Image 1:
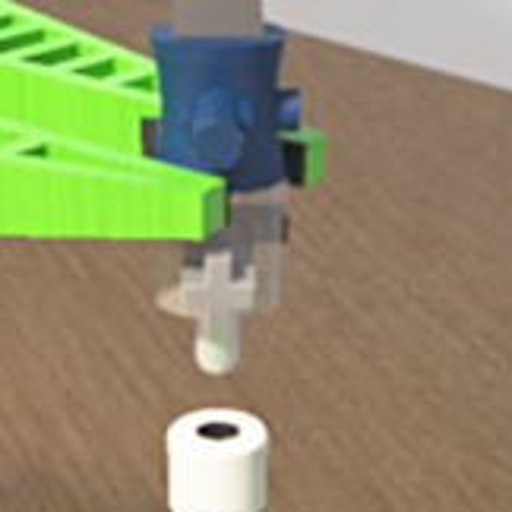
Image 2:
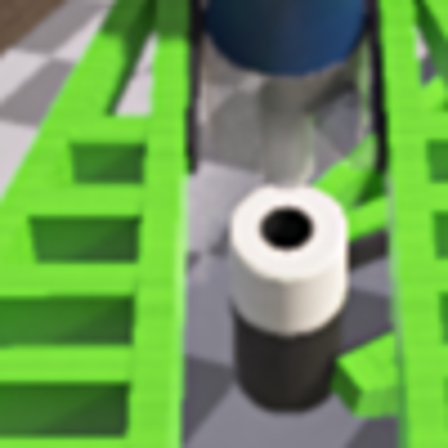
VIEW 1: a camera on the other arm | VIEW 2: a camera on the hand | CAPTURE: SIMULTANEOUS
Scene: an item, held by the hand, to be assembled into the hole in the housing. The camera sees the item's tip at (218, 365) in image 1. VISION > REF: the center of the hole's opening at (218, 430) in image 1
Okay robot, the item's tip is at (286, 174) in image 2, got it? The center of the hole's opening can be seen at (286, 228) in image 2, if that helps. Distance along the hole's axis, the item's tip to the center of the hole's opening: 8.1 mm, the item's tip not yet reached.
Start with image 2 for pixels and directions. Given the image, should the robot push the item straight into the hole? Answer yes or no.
Yes. It's lined up and straight, so slide it straight in.

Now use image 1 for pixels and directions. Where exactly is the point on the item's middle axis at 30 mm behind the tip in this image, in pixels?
(218, 81)

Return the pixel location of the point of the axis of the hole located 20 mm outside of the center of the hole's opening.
(218, 260)

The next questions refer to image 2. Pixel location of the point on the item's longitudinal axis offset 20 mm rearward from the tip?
(285, 24)

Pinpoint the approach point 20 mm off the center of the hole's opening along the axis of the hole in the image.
(285, 88)

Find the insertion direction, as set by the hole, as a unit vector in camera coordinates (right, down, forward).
[0.01, 0.69, 0.72]

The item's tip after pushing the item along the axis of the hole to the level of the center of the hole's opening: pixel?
(286, 228)

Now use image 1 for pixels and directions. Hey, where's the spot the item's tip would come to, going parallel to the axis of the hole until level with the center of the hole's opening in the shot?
(218, 430)

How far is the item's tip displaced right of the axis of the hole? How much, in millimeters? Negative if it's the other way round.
0.0
